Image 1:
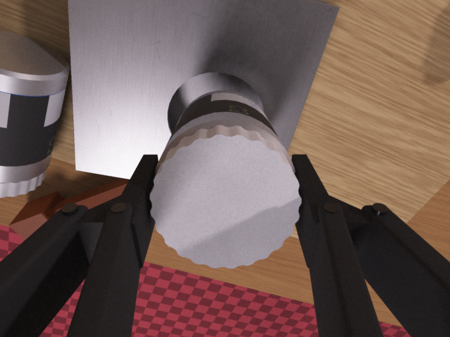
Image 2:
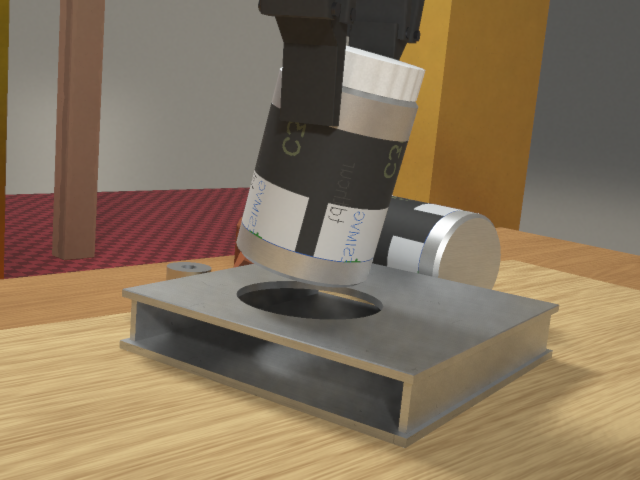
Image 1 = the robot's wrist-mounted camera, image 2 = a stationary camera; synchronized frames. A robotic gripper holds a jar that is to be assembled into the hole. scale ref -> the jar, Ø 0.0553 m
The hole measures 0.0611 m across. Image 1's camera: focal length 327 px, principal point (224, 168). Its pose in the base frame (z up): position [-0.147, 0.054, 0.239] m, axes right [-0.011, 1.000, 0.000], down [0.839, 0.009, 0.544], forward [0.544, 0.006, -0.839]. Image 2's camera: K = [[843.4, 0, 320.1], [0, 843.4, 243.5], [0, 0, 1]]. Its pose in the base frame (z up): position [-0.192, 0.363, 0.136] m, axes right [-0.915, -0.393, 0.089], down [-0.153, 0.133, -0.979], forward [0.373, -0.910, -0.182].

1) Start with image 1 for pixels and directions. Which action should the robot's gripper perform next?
Tilt the jar's tail end 11.1 degrees farther from the camera, pivoting on its leading end. Shift the jar 4.8 mm left and 3.1 mm closer to the camera. Then slide it straight in.
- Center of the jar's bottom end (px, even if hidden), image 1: (223, 136)
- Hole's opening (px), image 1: (216, 120)
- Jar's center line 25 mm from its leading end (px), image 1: (223, 150)
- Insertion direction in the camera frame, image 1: [0.00, -0.54, 0.84]
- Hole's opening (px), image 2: (310, 298)
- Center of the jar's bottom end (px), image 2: (301, 262)
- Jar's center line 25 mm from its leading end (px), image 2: (317, 204)
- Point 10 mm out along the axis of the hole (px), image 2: (312, 275)
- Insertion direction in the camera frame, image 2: [-0.09, 0.98, 0.18]
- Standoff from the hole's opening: 15.7 mm
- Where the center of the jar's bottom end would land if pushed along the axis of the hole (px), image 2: (298, 299)
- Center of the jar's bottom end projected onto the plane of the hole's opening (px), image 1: (223, 125)
